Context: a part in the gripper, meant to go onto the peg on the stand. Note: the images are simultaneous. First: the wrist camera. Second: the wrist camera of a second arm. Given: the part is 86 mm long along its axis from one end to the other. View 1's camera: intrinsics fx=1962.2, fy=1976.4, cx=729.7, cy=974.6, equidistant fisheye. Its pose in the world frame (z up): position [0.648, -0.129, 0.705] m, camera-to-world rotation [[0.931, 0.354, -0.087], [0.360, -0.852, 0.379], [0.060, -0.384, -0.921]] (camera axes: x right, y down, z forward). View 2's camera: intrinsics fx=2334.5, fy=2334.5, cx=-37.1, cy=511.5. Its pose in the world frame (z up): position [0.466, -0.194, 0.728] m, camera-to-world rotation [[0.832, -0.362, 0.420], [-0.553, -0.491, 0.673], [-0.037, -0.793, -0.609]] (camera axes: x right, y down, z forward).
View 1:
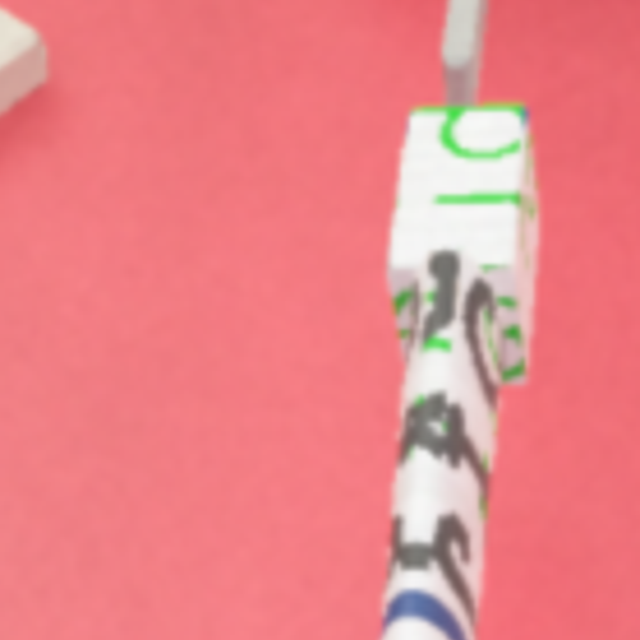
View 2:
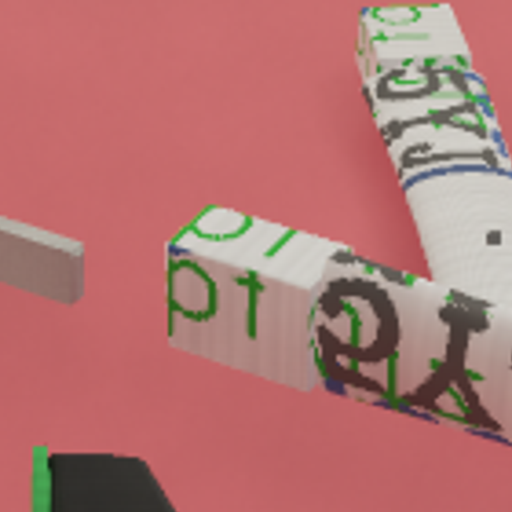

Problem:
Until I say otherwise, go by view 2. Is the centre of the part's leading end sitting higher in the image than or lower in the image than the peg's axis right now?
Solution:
higher
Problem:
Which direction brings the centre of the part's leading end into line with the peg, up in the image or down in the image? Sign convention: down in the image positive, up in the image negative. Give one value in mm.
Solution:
4
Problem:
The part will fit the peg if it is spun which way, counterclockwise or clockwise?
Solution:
clockwise
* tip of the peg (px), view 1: (457, 91)
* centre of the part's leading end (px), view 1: (476, 166)
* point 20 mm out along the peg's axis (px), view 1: (435, 269)
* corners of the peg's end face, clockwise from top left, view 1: (448, 66), (463, 66), (466, 115), (451, 115)
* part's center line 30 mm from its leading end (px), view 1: (443, 478)
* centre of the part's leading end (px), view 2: (187, 274)
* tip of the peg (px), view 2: (81, 276)
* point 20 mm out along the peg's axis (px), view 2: (246, 330)
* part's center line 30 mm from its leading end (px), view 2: (452, 360)
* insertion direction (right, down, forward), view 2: [-0.82, -0.33, 0.48]
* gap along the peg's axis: 12 mm
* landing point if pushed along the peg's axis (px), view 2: (94, 244)
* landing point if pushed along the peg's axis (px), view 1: (487, 67)
